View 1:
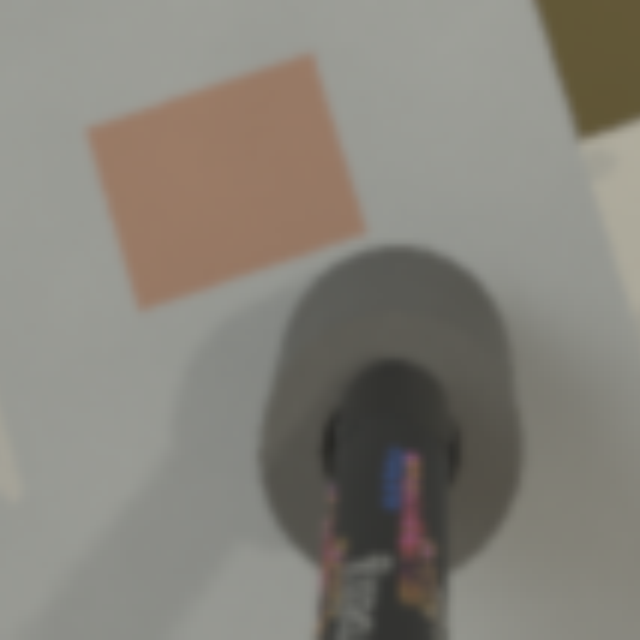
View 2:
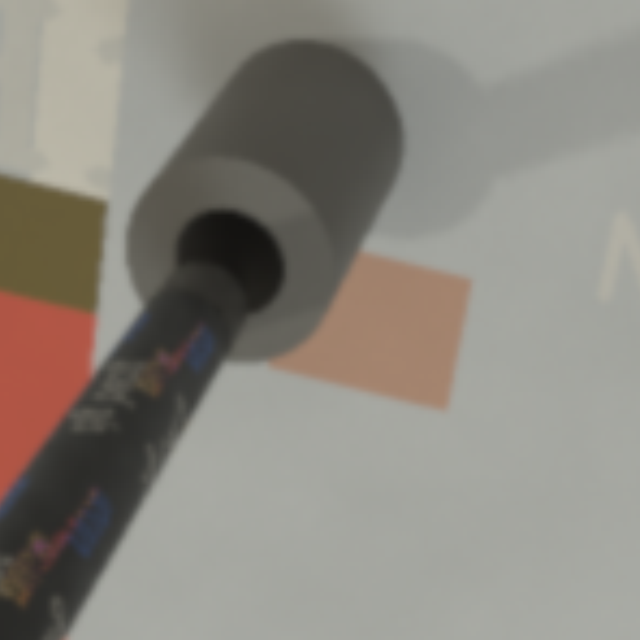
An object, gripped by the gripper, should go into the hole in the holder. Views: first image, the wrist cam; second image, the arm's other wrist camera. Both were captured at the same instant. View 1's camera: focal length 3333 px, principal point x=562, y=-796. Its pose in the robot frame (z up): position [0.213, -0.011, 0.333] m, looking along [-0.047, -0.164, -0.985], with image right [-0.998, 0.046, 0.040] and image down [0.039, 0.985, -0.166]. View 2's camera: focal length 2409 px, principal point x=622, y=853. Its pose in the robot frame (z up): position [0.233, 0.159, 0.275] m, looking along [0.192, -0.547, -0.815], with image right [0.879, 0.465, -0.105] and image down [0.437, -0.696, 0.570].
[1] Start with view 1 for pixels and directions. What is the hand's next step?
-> Tilt the object's rear end 10° up in the image, pivoting on its leading end. Shift the object 4 mm down in the image. Then push it straight in.
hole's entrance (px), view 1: x=391, y=450
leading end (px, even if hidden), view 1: x=394, y=410
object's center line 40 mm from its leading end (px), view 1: x=382, y=623
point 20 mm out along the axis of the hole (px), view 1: x=388, y=502
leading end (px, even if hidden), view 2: x=203, y=305
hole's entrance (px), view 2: x=229, y=263
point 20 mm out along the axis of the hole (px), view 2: x=181, y=340
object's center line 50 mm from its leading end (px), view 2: x=110, y=447
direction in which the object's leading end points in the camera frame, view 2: [0.00, -0.44, 0.90]
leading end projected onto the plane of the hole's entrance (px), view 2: x=212, y=291
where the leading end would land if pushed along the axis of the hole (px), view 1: x=394, y=401

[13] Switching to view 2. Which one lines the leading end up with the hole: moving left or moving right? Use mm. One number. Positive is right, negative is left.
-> +2

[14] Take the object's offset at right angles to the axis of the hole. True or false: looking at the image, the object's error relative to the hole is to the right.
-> False

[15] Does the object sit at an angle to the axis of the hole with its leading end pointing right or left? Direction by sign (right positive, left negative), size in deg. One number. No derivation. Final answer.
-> -6

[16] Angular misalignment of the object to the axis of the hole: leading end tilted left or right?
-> left
